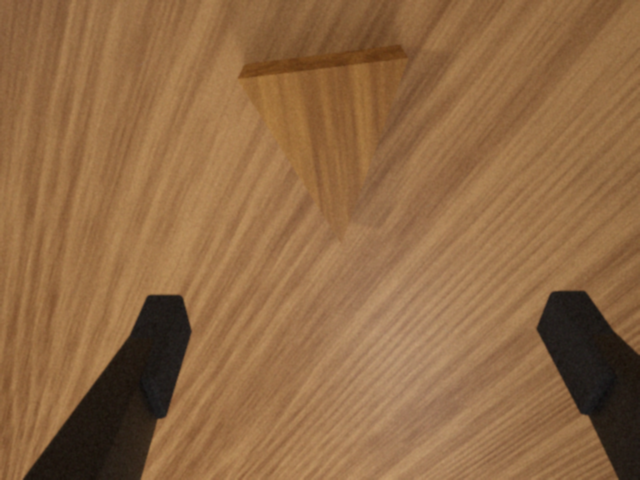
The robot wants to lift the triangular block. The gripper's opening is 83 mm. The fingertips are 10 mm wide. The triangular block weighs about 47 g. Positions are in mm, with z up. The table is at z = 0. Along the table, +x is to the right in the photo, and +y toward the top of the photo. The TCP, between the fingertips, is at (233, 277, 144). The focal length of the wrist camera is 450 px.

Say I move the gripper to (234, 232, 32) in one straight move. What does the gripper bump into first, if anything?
Nothing
